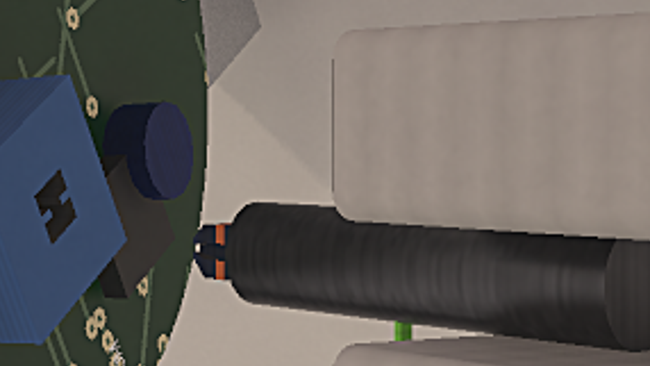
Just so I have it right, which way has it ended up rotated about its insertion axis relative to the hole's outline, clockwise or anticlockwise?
Clockwise

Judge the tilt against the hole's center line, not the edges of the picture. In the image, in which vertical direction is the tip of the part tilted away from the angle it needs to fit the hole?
Up

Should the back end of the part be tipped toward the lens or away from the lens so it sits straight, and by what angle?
Away from the lens, 20°

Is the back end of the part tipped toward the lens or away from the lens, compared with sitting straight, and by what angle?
Toward the lens, 20°

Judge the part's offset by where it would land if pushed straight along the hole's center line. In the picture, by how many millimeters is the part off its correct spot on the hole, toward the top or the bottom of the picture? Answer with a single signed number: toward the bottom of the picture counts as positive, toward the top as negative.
+3 mm

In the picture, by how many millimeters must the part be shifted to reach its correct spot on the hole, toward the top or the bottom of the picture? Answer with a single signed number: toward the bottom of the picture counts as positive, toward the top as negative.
-3 mm

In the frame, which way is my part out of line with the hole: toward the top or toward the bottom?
bottom
